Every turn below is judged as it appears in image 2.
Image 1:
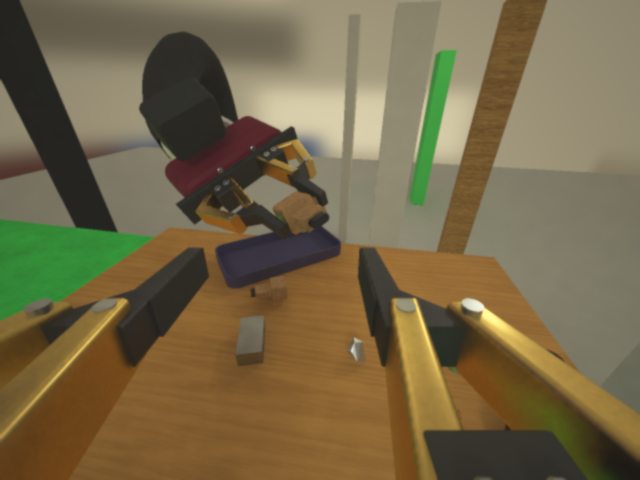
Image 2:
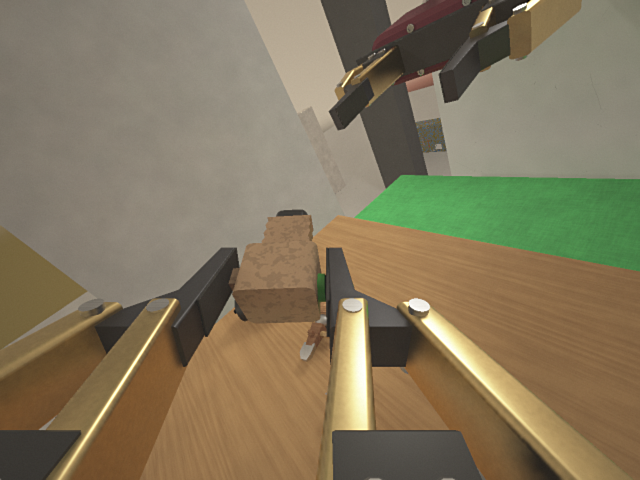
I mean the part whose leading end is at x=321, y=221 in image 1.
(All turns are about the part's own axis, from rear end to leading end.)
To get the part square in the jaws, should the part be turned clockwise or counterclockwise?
clockwise
